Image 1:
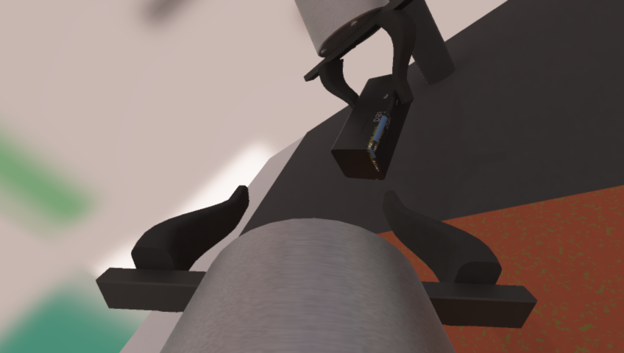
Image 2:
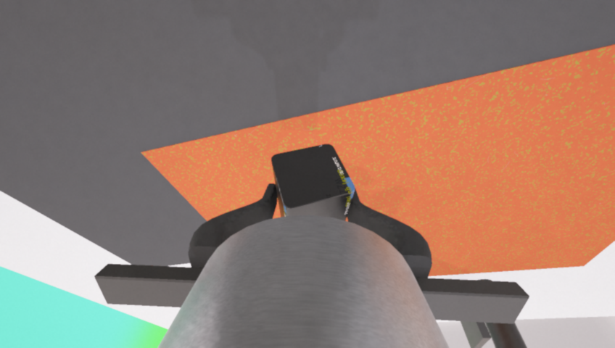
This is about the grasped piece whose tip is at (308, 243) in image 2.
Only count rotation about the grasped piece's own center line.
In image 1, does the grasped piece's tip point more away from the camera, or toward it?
toward

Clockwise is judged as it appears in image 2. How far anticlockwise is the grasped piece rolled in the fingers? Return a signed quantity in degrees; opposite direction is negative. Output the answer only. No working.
19

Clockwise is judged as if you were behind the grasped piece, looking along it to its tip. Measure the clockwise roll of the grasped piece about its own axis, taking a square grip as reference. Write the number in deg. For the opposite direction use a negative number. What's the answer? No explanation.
-19

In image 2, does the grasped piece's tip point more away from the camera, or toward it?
away

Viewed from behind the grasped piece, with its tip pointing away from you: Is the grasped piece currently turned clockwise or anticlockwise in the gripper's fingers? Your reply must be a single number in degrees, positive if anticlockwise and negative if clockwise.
19
